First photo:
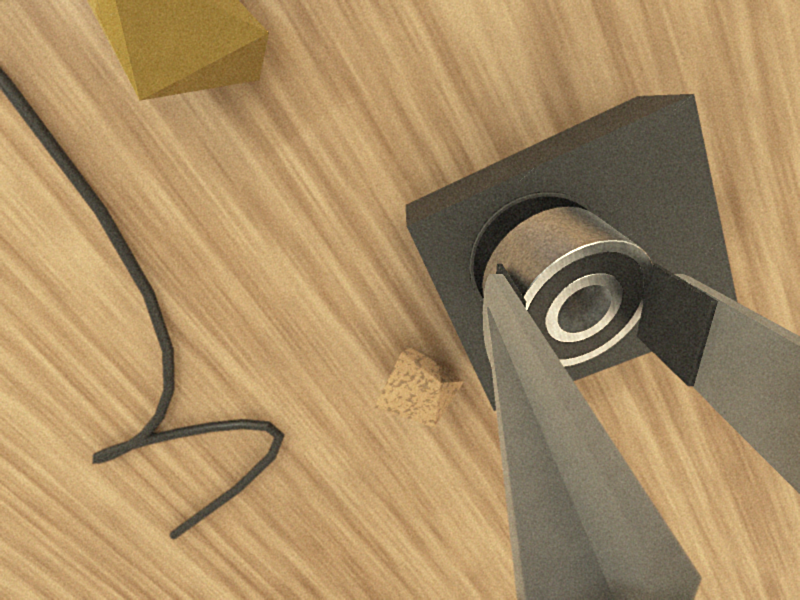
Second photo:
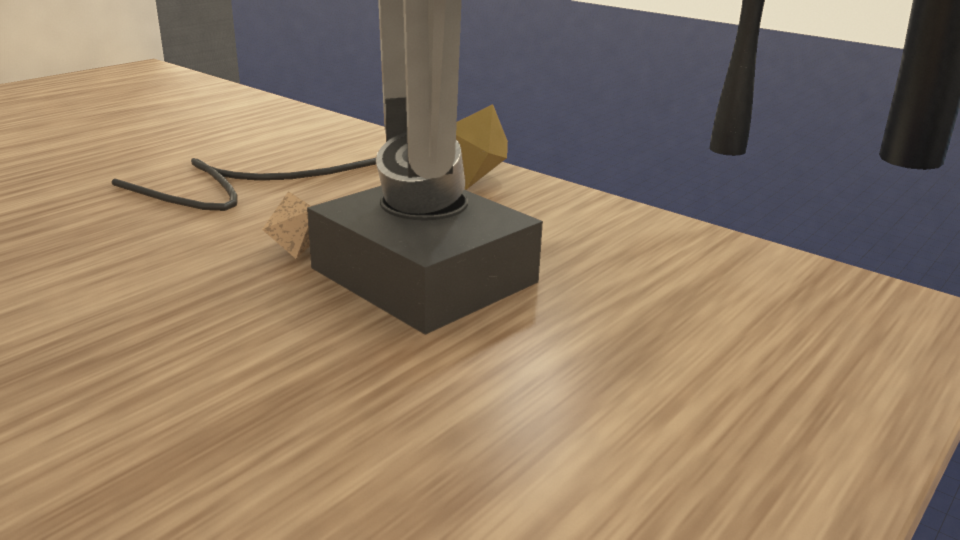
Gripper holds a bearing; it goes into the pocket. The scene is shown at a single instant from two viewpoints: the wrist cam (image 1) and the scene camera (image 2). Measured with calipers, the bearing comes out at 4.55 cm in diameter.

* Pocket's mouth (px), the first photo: (540, 263)
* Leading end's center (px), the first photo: (547, 271)
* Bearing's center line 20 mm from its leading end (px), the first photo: (580, 305)
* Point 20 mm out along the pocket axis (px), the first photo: (558, 283)
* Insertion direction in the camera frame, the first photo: [0.00, -0.38, 0.92]
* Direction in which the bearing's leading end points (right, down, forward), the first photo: [-0.25, -0.56, 0.79]
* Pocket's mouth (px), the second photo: (424, 199)
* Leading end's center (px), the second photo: (424, 186)
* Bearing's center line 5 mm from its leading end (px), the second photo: (422, 179)
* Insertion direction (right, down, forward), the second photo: [-0.03, 0.89, 0.45]
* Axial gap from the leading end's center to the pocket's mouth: 7.6 mm
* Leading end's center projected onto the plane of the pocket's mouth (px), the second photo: (424, 199)
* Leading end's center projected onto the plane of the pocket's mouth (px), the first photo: (540, 263)
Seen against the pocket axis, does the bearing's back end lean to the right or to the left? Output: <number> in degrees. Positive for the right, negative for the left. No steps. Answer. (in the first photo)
14
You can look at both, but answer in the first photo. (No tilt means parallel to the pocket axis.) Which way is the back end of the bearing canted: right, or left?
It's canted right.
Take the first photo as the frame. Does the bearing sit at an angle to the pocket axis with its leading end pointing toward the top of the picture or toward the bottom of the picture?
Up
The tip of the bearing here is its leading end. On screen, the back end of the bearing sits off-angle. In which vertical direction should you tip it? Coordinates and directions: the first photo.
Up
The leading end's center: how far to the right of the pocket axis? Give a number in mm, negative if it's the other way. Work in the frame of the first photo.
0.1
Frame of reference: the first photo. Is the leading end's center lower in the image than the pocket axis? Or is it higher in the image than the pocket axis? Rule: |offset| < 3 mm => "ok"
ok
